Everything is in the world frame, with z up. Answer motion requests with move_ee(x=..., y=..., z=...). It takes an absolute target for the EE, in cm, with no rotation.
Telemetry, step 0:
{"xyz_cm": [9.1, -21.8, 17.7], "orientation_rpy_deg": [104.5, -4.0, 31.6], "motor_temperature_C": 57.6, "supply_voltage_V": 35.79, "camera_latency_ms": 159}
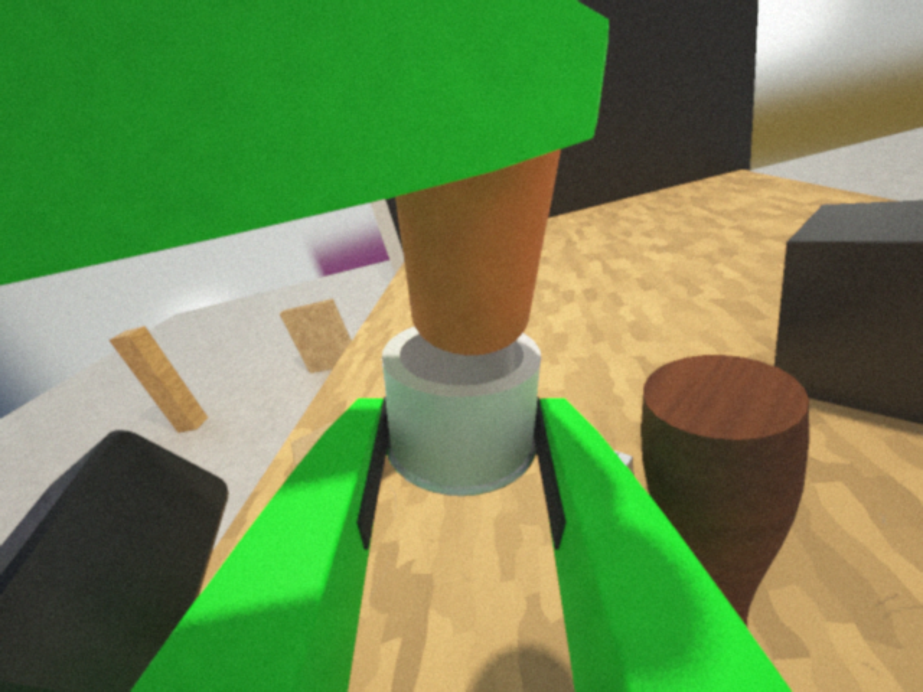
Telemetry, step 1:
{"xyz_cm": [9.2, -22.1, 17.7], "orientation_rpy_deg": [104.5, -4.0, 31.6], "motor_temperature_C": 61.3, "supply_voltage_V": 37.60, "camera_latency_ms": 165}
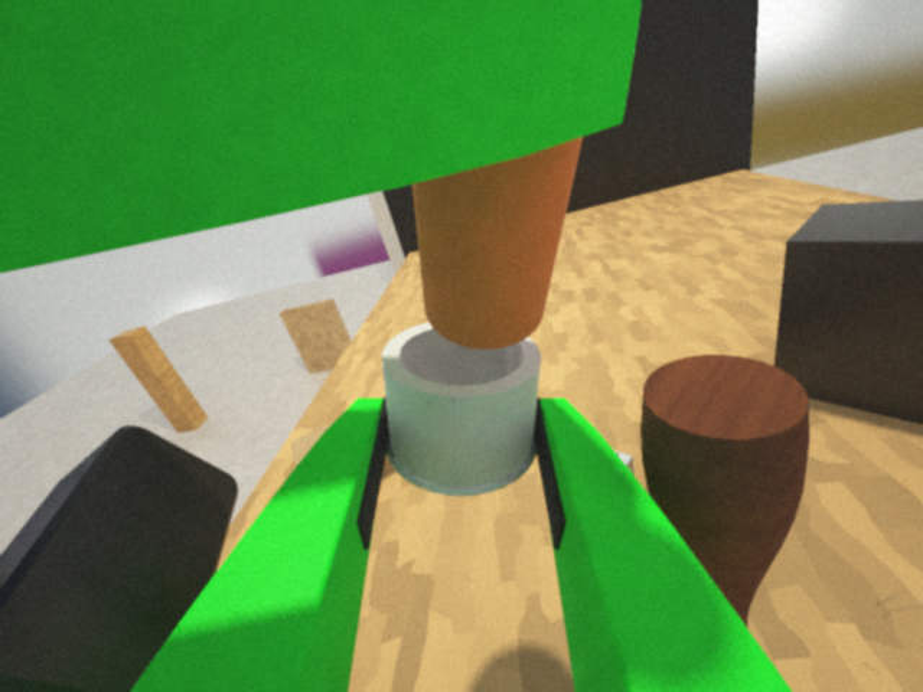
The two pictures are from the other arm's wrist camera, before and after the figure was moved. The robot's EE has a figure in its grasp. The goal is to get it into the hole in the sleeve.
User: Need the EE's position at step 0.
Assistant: [9.1, -21.8, 17.7]

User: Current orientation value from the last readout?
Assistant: [104.5, -4.0, 31.6]

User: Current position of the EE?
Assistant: [9.2, -22.1, 17.7]
